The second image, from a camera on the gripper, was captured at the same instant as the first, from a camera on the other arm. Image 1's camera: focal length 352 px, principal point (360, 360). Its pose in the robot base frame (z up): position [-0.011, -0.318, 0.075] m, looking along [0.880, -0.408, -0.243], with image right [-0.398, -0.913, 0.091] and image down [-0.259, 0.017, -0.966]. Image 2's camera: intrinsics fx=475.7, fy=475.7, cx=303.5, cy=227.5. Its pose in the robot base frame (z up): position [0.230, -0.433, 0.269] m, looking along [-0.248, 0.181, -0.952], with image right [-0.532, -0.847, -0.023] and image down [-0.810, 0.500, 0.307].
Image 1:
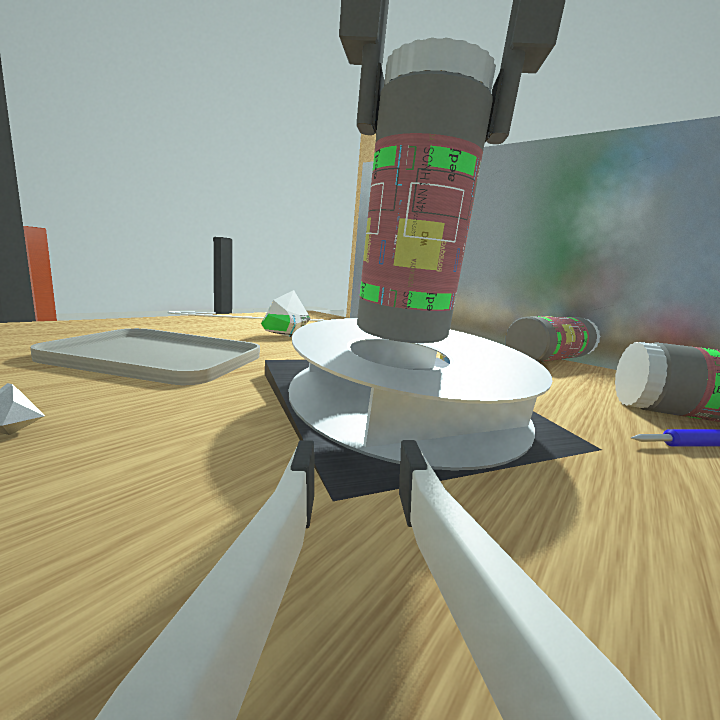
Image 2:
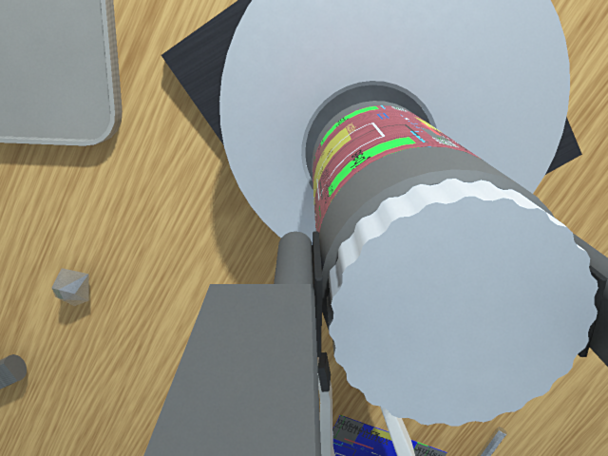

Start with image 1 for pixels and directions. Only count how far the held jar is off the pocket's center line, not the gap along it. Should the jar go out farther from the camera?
Yes
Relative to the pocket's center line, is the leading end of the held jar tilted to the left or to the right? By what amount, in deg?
1.0 deg right
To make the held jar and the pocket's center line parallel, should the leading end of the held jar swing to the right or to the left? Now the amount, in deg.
1.0 deg left
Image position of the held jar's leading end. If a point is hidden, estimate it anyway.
(401, 331)
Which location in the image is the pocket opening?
(399, 351)
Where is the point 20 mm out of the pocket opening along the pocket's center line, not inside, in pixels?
(404, 321)
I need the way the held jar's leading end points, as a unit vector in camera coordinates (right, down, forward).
[-0.10, 0.95, 0.31]
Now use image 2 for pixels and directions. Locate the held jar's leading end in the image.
(372, 162)
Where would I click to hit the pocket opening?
(370, 152)
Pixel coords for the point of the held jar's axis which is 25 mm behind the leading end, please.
(379, 176)
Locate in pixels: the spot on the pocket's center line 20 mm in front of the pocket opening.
(376, 162)
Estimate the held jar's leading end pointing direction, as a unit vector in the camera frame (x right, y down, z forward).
[0.00, -0.37, 0.93]
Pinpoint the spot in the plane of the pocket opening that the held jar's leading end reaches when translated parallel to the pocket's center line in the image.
(368, 156)
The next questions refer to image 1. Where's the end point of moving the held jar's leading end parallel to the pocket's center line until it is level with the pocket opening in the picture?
(398, 351)
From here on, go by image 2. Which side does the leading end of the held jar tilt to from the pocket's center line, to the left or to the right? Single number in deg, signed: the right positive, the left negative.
1.0
